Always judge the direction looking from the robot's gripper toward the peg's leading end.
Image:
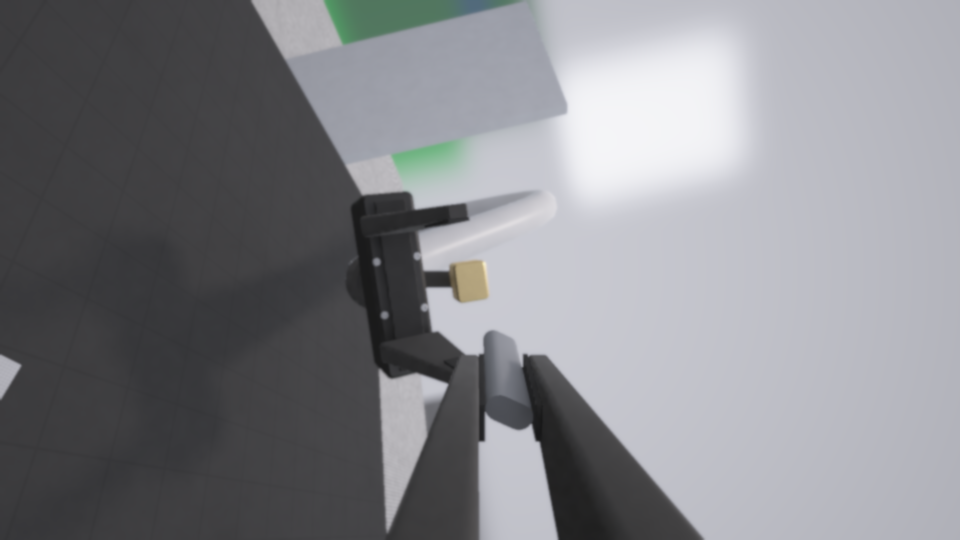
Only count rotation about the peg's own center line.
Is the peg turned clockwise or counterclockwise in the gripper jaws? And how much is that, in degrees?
clockwise, 26°
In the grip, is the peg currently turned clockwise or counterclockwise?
clockwise
